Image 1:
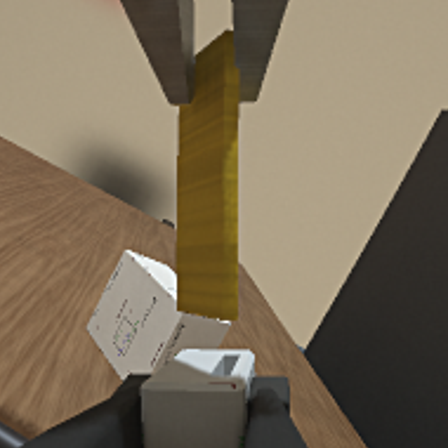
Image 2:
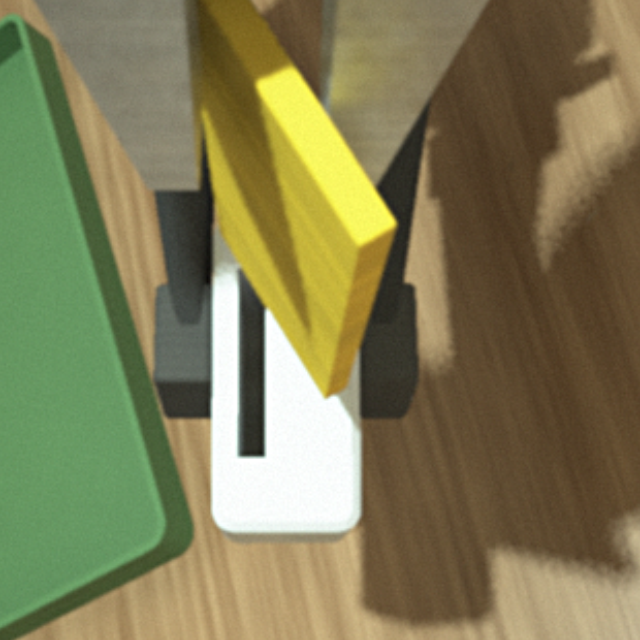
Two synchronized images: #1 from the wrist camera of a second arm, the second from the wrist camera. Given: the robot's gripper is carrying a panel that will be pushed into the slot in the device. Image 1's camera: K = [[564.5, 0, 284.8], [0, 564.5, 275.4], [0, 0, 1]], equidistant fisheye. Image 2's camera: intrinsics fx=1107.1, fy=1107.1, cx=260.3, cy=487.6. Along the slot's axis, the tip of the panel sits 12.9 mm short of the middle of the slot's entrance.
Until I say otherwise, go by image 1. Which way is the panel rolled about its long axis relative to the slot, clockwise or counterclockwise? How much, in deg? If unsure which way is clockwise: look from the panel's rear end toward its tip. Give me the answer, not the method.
counterclockwise, 31 degrees
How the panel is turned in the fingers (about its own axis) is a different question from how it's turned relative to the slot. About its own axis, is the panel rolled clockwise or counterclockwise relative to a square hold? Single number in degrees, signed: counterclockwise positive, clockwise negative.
+31
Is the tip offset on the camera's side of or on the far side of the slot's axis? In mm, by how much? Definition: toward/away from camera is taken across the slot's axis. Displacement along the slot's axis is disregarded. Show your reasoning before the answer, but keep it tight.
Image 1: tip at (204, 315), slot at (226, 364)
Image 2: tip at (282, 310), slot at (251, 362)
Let g be the gap along the axis, d the offset away from image 1's camera, and s the offset to the right in image 1
s ≈ -5.3 mm
In image 1 it looks 11.9 mm out along the axis: 0.98 g + 0.18 d = 11.9
In image 2 it looks 7.0 mm out along the axis: 0.23 g - 0.97 d - 0.03 s = 7.0
Solving: g = 12.9 mm, d = -4.0 mm
=> camera's side, 4.0 mm
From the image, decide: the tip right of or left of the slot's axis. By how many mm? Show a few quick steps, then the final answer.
Tip at (204, 315), slot at (226, 364)
Gap along the axis ≈ 12.9 mm
Pushed straight in, it lands at (205, 367)
Its miss has a component of 21.2 px left
Scale that way ≈ 4.02 px/mm
Offset = 21.2 / 4.02 = 5.3 mm
=> left, 5.3 mm
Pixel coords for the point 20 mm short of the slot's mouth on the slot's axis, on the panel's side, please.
(225, 285)
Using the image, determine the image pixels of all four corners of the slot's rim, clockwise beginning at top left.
(223, 355), (240, 355), (229, 376), (209, 376)
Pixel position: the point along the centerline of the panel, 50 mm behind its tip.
(205, 112)
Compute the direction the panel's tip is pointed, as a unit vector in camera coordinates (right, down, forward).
[0.00, 1.00, 0.02]
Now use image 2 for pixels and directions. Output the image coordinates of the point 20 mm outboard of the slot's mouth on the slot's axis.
(248, 328)
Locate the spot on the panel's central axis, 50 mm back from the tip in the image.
(285, 171)
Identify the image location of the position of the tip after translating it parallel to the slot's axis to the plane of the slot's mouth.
(281, 333)
